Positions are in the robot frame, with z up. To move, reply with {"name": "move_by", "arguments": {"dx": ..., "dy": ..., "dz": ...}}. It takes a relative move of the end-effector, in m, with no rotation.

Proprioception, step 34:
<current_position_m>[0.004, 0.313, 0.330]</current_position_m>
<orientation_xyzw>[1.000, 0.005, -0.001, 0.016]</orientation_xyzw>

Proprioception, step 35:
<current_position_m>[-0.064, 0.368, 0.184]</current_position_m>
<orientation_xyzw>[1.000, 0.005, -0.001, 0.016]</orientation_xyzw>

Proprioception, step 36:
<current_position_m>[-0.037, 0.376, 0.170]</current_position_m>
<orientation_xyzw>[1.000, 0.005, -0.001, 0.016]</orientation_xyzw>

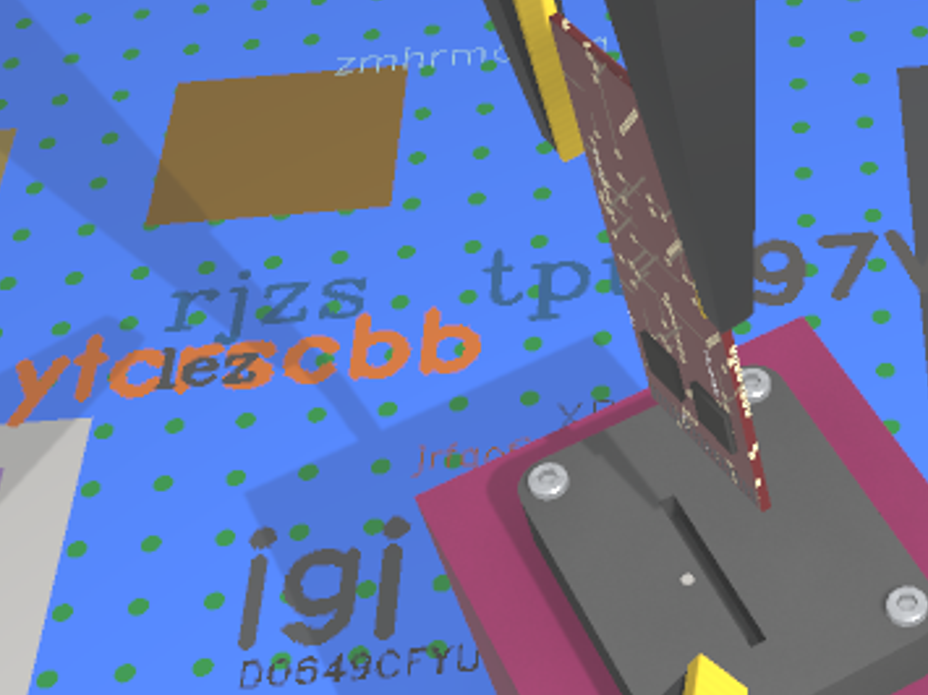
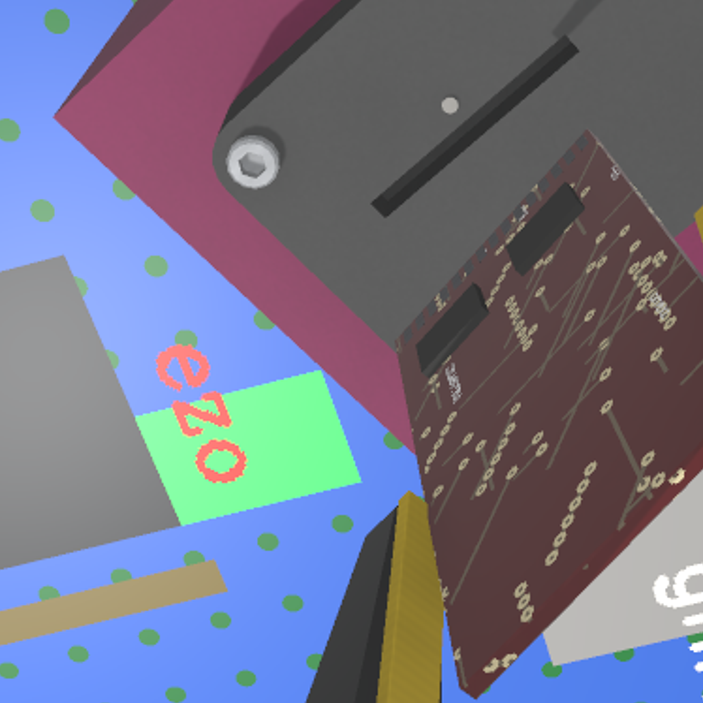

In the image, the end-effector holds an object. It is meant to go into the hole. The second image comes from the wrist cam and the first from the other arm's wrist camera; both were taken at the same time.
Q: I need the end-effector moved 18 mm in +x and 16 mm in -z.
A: {"name": "move_by", "arguments": {"dx": 0.018, "dy": 0.000, "dz": -0.016}}
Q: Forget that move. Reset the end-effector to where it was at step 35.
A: {"name": "move_by", "arguments": {"dx": -0.027, "dy": -0.008, "dz": 0.014}}
